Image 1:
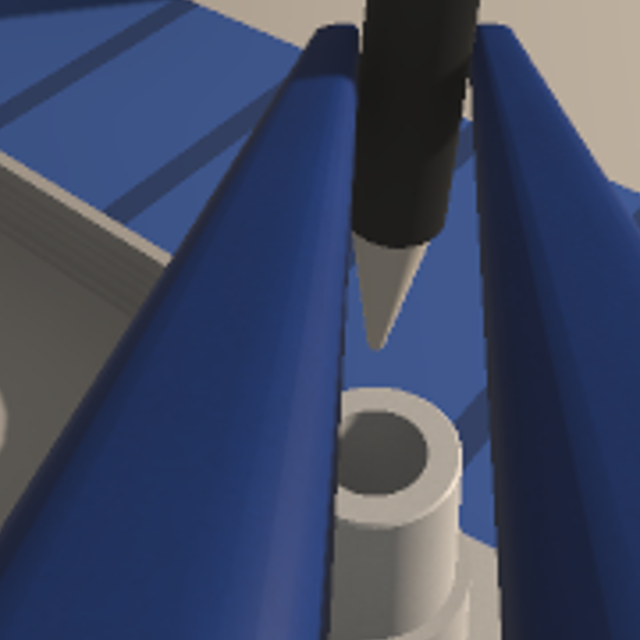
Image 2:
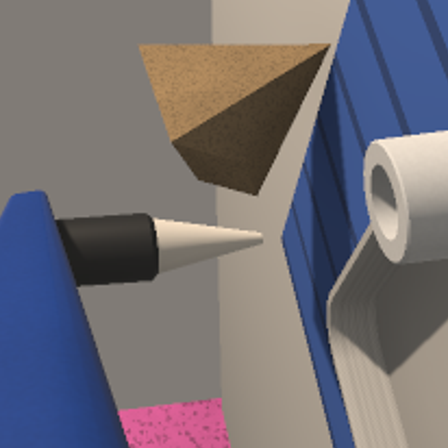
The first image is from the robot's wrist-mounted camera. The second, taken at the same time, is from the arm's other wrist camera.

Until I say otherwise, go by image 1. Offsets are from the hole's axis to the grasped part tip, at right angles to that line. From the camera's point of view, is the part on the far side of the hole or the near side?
The near side
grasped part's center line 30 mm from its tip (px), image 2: (86, 251)
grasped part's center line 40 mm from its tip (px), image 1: (415, 54)
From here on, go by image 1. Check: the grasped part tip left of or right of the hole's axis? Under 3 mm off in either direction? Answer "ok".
ok
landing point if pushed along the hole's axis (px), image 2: (396, 221)
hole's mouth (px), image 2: (383, 202)
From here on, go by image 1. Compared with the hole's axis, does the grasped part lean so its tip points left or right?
left
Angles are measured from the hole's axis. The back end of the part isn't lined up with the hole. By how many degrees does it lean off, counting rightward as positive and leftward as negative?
+5°
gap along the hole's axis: 22.9 mm
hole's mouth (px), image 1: (374, 451)
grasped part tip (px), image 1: (375, 343)
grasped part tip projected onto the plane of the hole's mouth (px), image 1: (371, 490)
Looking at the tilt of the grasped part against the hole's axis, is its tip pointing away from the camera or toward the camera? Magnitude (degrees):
away, 2 degrees
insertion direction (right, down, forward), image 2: [0.99, -0.13, -0.03]
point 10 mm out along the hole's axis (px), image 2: (326, 209)
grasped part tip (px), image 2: (261, 238)
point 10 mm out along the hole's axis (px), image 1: (376, 390)
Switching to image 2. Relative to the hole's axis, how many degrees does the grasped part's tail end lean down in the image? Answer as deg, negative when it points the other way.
-3
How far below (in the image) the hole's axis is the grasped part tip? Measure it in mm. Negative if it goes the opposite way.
+3.5
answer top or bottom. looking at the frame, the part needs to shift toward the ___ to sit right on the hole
top
